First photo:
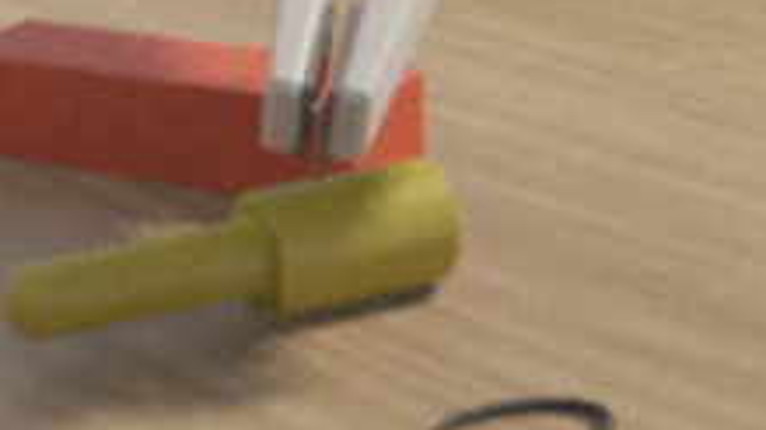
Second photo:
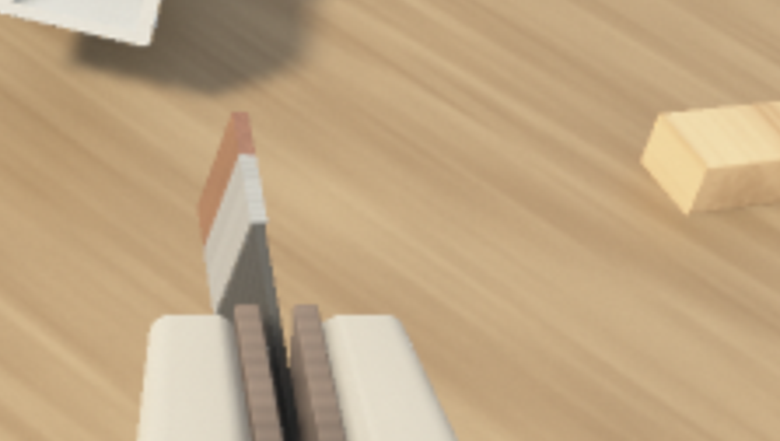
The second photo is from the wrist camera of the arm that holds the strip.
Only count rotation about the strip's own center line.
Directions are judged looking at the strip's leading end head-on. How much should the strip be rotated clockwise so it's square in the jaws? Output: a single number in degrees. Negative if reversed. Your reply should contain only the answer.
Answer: +9.6
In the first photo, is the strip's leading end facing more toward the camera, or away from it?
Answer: toward
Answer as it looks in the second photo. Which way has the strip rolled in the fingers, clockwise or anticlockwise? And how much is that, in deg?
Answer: clockwise, 9.6°
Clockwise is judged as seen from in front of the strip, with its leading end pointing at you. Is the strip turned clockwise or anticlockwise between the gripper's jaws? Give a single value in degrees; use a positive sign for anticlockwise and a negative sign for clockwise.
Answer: +9.6
